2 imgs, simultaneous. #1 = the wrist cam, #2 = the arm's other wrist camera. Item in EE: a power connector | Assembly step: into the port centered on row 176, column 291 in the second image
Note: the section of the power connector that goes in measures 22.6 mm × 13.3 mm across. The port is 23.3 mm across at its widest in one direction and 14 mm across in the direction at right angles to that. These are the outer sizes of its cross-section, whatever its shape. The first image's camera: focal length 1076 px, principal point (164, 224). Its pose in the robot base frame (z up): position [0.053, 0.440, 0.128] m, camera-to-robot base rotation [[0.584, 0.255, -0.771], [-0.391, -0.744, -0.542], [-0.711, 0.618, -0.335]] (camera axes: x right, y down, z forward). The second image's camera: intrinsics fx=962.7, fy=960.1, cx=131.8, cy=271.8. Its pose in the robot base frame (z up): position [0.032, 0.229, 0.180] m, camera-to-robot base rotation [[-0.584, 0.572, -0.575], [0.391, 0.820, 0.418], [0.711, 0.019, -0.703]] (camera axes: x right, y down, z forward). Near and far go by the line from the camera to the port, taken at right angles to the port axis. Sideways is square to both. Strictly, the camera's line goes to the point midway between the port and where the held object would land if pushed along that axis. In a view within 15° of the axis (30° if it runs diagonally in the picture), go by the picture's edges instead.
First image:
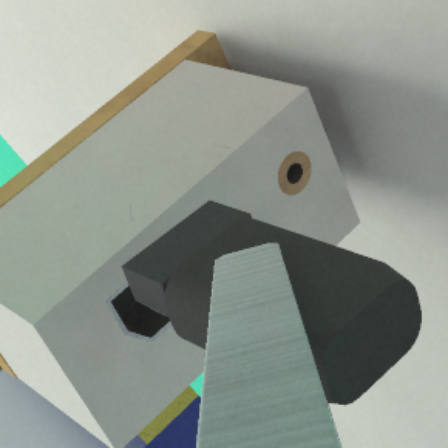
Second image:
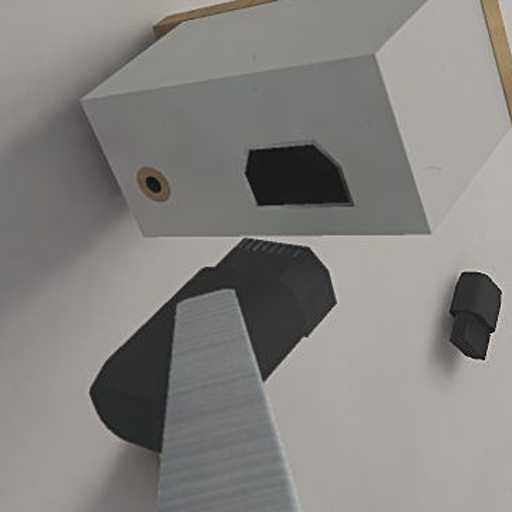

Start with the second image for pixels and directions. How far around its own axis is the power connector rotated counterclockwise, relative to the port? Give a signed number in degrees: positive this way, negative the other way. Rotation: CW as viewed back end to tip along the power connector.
-6.7
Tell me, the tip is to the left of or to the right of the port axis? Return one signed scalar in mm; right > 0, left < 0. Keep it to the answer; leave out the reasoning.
11.6
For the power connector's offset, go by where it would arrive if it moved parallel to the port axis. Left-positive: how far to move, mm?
11.6 mm
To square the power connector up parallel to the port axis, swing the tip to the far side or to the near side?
far side
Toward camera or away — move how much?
7.8 mm toward the camera.
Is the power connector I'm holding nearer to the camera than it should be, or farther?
It's farther than it should be.
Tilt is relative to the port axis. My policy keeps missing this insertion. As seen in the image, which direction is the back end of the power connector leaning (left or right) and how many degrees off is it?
Left, 1.9 degrees
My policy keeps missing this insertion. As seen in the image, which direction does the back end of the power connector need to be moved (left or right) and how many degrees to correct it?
Right, 1.9 degrees
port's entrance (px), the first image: (165, 289)
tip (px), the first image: (176, 260)
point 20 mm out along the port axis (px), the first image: (226, 320)
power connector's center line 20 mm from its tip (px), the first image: (248, 289)
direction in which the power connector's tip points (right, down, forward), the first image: [-0.62, -0.23, 0.75]
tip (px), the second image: (283, 267)
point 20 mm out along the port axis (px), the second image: (241, 228)
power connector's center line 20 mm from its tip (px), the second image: (228, 325)
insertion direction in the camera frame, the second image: [0.58, -0.57, 0.58]
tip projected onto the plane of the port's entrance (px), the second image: (314, 232)
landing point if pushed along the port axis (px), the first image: (135, 241)
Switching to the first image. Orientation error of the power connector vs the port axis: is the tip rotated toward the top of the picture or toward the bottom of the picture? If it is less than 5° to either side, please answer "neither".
neither
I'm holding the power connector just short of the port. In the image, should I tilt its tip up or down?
Up
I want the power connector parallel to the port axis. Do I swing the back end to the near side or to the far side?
near side
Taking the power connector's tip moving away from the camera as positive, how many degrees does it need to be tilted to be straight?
1.7°
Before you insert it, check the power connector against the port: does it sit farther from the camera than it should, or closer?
Closer
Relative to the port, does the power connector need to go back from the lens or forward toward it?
Back from the lens, 12.6 mm.
